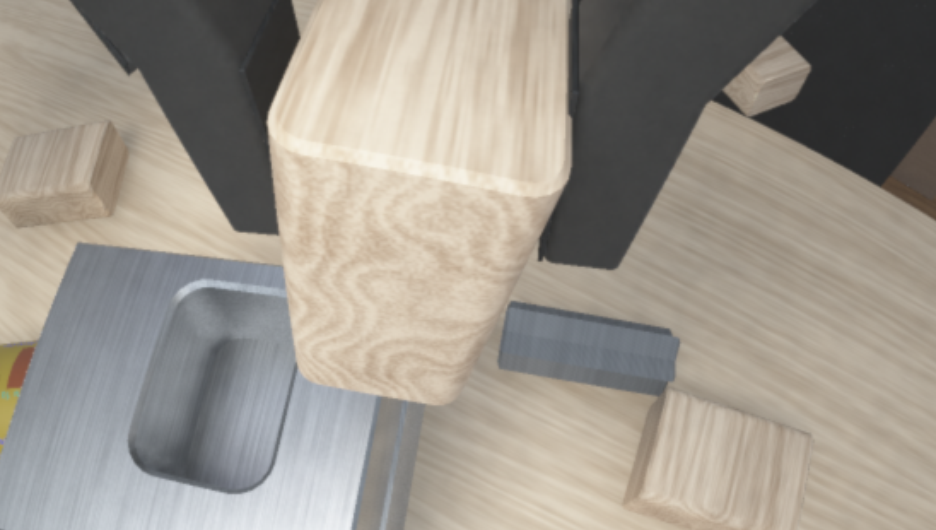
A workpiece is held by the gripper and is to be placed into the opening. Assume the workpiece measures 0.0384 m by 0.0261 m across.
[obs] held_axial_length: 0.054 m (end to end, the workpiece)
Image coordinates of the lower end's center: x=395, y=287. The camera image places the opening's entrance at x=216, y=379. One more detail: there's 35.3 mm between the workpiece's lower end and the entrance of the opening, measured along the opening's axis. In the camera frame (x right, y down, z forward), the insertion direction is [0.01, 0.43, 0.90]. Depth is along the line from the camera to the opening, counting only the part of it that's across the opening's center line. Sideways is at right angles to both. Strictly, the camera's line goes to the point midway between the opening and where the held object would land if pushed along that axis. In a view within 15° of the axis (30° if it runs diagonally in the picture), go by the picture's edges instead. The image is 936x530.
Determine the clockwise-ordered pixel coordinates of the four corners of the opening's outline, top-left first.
x=181, y=280, x=310, y=297, x=262, y=494, x=125, y=462

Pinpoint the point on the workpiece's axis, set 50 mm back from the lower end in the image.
x=438, y=54

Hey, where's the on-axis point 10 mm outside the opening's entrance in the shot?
x=200, y=363

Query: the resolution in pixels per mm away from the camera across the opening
4.0

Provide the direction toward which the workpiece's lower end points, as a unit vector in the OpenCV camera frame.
[-0.16, 0.44, 0.89]

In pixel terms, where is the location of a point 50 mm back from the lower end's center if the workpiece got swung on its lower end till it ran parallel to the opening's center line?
x=357, y=57

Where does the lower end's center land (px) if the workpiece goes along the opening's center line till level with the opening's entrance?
x=409, y=365

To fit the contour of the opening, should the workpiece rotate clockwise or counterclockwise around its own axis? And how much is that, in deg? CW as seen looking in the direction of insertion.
clockwise, 1°

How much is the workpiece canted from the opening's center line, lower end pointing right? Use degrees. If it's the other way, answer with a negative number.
-9

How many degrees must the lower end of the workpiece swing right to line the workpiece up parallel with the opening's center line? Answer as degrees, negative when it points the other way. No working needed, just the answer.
+9
